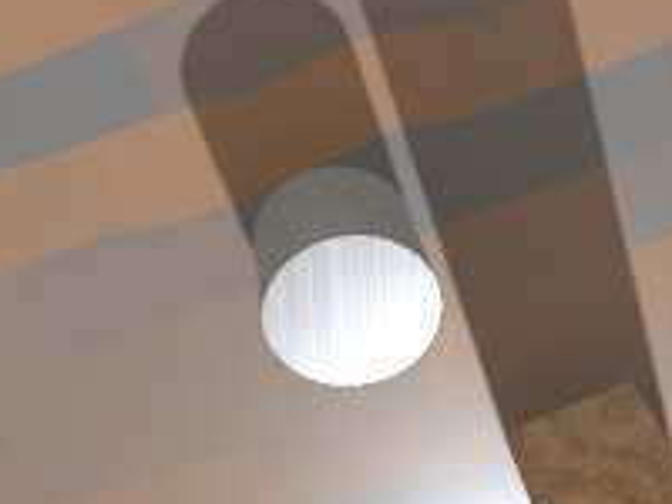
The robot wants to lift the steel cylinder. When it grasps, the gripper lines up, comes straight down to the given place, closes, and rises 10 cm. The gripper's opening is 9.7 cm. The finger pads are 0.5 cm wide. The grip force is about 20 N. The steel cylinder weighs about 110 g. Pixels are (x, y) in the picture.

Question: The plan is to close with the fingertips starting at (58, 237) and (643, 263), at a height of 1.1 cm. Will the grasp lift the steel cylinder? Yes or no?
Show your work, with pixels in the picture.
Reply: Way in: clear.
The fingers overlap it by 1.3 cm from their tips.
Width at the pads: 2.7 cm
Once gripped, the pads press on it about 5° from head-on.
Weight: about 110 g
Center of mass: (341, 273), 0.4 cm horizontally from the middle of where it's gripped
The pads can hold that.
Answer: Yes
